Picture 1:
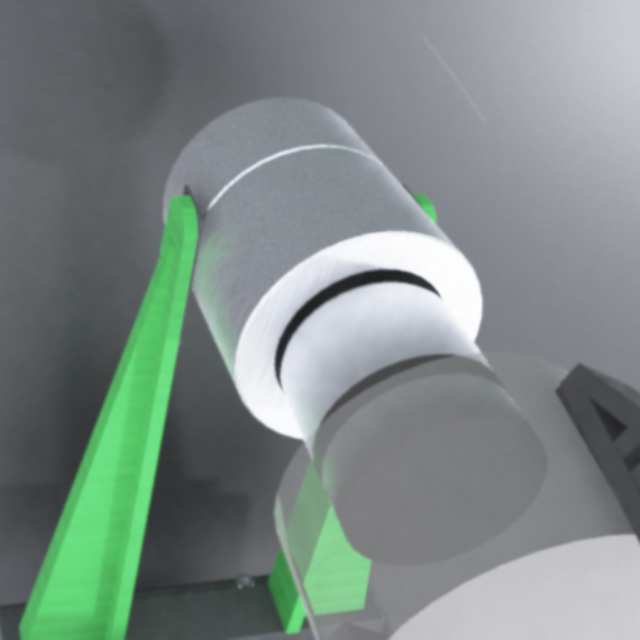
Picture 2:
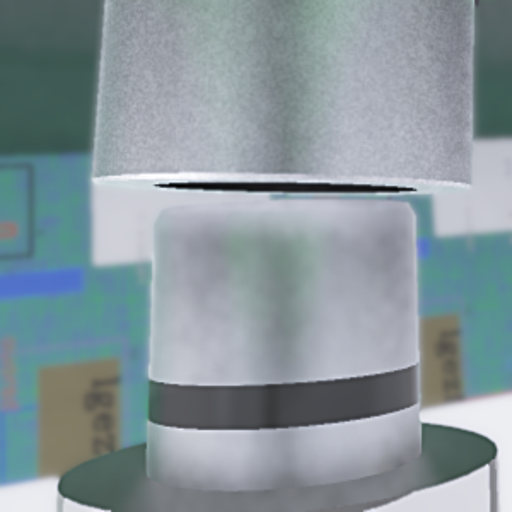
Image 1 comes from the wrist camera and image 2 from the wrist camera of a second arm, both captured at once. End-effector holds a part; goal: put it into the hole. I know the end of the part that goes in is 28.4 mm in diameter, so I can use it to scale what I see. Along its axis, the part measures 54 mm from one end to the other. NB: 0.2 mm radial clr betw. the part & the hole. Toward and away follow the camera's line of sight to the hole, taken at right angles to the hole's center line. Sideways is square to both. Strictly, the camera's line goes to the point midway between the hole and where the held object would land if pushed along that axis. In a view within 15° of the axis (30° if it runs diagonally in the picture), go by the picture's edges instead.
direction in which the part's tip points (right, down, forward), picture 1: [-0.20, -0.59, 0.78]
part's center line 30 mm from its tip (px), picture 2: (288,494)
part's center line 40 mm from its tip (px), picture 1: (481,563)
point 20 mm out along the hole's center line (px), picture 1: (417,432)
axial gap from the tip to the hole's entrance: 2.1 mm
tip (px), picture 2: (288,207)
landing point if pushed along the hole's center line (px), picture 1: (361,344)
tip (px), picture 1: (366,352)
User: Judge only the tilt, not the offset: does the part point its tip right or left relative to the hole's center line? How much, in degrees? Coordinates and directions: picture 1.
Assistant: right, 3°
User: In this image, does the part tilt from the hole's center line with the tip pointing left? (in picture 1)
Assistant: no
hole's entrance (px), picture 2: (289,188)
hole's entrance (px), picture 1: (361,344)
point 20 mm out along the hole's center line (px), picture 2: (281,374)
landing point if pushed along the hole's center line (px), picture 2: (289,188)
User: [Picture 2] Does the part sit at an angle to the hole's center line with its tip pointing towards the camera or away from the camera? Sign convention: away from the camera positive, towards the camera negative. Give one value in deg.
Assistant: 2
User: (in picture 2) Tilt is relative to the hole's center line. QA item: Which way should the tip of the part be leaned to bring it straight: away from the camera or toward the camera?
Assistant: The tip should be leaned 2° toward the camera.
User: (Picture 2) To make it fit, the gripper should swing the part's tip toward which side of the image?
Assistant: Right
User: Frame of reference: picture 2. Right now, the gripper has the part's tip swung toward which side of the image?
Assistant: Left
